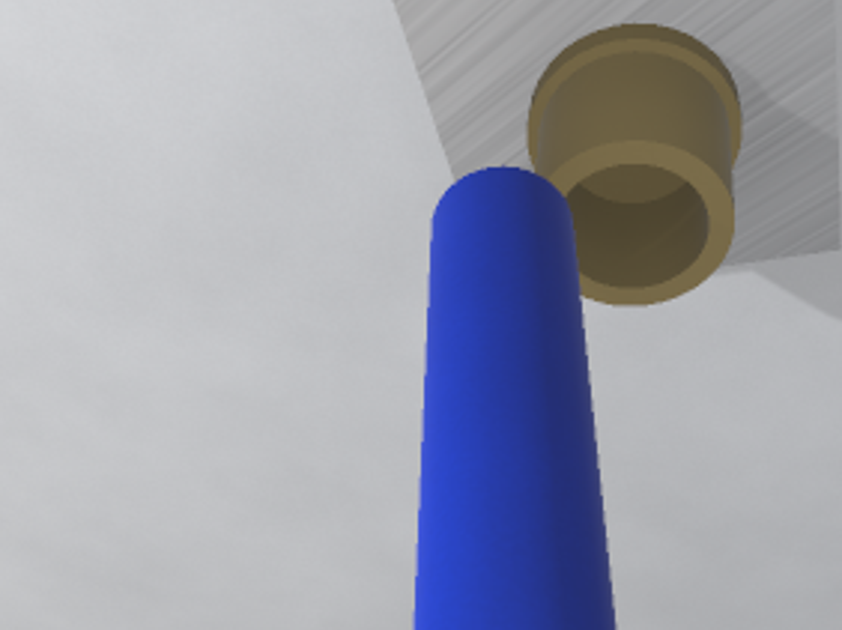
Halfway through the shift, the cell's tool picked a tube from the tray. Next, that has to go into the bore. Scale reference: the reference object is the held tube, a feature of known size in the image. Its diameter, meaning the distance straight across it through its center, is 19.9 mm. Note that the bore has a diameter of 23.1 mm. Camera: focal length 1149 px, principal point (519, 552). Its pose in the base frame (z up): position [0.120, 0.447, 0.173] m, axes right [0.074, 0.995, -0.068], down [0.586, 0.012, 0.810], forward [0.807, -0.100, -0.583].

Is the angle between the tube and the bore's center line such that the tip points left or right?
left
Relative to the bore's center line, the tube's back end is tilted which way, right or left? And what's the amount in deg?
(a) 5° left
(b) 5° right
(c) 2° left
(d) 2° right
b
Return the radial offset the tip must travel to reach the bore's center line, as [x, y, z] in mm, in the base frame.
[8.8, 18.0, 0.0]
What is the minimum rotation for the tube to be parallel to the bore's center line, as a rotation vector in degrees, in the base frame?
[6, 6, 0]
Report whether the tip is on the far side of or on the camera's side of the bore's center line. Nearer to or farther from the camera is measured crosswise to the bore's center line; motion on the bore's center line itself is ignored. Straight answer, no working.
camera's side
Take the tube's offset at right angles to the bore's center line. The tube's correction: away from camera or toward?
Away from the camera.
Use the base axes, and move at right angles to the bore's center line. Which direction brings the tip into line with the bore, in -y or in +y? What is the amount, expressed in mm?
+y, 18.0 mm
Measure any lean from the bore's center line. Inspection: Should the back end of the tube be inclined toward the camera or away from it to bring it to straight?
The back end should be inclined 7° away from the camera.
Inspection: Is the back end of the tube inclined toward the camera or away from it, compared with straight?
The back end is inclined 7° toward the camera.
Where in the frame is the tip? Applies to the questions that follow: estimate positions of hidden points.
(502, 231)
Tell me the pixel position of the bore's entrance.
(631, 229)
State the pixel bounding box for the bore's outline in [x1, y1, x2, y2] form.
[555, 163, 709, 288]
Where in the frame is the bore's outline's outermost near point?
(639, 163)
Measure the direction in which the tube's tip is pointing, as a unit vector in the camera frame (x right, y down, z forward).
[-0.03, -0.74, 0.67]
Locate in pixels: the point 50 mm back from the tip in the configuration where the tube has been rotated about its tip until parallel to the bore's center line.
(469, 513)
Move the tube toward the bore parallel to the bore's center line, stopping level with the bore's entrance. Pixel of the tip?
(508, 182)
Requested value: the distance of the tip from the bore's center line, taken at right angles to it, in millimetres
20.0 mm
